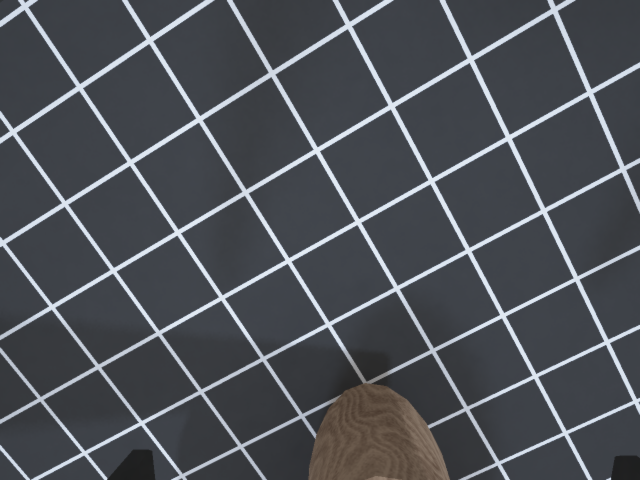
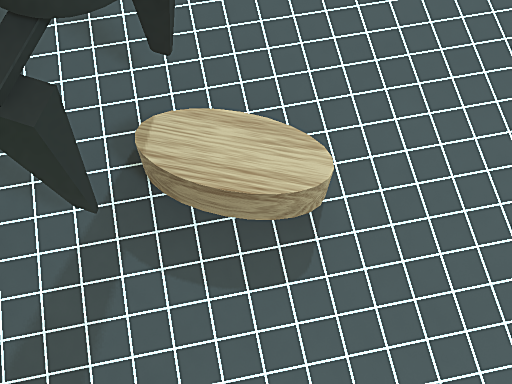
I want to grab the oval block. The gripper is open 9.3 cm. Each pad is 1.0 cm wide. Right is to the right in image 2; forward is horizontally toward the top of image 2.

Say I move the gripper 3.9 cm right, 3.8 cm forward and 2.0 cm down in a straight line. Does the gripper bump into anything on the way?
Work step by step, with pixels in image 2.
Path of the gripper's tip: (126, 125) to (207, 84)
Height above the table: 4.0 cm to 2.1 cm
After 3.8 cm, a finger hits the oval block at (159, 166).
Answer: Yes.
